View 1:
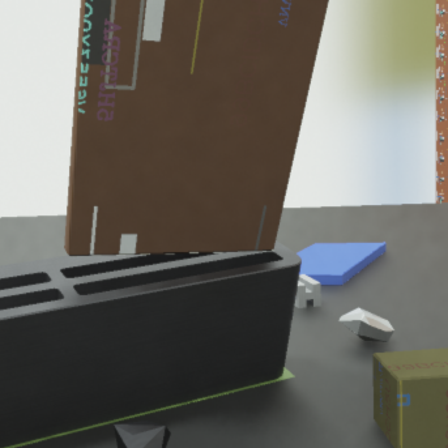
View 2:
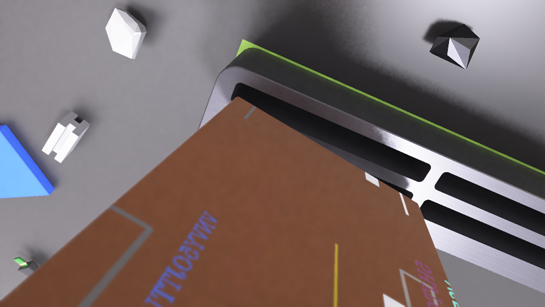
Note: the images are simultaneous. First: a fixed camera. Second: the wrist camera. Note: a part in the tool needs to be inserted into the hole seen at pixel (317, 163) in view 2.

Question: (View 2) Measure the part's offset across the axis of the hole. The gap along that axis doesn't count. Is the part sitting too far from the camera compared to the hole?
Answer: No
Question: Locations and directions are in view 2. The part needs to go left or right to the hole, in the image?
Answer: Left
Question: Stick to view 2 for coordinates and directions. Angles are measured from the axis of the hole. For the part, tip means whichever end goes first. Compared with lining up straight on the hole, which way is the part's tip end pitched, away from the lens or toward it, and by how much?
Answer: Away from the lens, 3°
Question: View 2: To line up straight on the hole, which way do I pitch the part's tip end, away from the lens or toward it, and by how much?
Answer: Toward the lens, 3°
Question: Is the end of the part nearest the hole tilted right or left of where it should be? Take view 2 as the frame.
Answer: right
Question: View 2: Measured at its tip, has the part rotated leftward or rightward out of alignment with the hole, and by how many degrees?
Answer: Rightward, 4°
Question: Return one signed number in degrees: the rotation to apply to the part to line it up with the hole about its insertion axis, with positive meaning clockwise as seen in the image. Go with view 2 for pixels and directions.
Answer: -6
